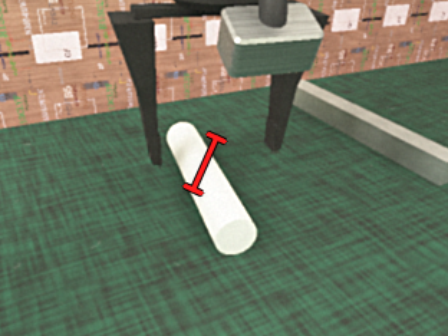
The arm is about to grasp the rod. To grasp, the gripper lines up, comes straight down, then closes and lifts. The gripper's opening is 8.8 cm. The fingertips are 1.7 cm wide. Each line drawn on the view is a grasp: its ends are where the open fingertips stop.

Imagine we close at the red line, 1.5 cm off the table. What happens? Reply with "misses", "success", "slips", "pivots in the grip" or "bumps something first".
bumps something first
